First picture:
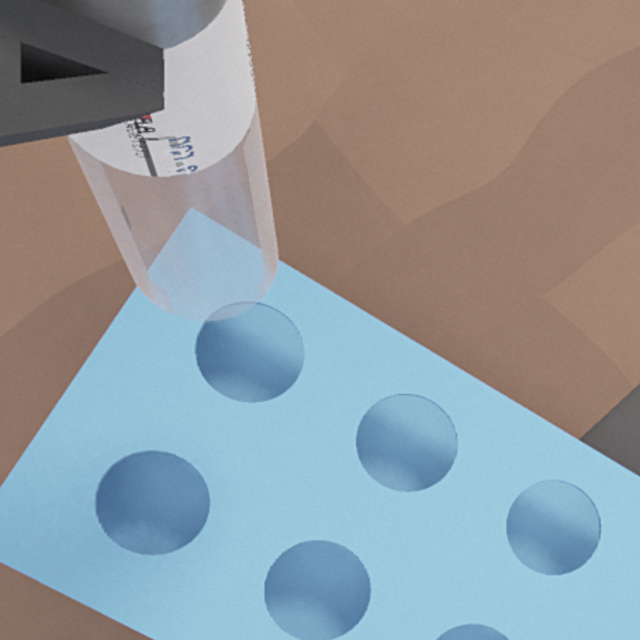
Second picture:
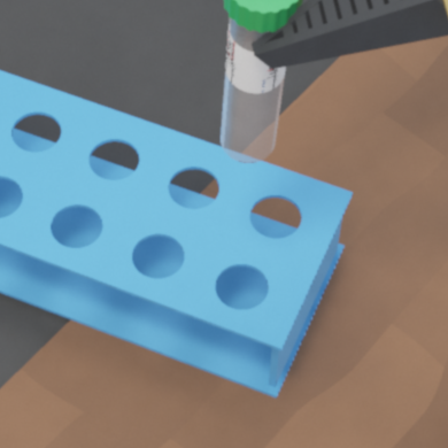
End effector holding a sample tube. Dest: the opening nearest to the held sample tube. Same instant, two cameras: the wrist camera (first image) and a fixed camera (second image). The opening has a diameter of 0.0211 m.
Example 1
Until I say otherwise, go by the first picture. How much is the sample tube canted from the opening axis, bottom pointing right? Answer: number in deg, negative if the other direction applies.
1

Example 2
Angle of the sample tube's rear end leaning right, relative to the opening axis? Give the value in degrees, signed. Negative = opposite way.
-1

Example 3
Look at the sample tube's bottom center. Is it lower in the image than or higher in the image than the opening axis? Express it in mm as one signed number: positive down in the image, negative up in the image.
5.5

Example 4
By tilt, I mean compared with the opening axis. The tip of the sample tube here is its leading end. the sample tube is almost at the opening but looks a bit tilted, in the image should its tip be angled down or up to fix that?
its tip should be angled up.

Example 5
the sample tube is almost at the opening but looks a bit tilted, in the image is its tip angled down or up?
its tip is angled down.

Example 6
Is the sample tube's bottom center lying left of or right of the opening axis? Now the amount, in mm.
Left, 0.2 mm
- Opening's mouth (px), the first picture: [250, 352]
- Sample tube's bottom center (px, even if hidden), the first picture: [204, 256]
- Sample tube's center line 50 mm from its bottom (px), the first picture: [145, 58]
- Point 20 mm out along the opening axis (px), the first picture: [243, 330]
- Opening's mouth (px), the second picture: [241, 286]
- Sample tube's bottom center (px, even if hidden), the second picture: [247, 141]
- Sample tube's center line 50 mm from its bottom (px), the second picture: [256, 58]
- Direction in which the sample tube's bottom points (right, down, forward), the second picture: [-0.01, 0.43, 0.90]
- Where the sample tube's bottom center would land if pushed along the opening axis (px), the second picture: [240, 274]
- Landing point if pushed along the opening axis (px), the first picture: [248, 378]

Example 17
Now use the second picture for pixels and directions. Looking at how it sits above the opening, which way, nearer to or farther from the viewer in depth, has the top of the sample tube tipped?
Toward the viewer
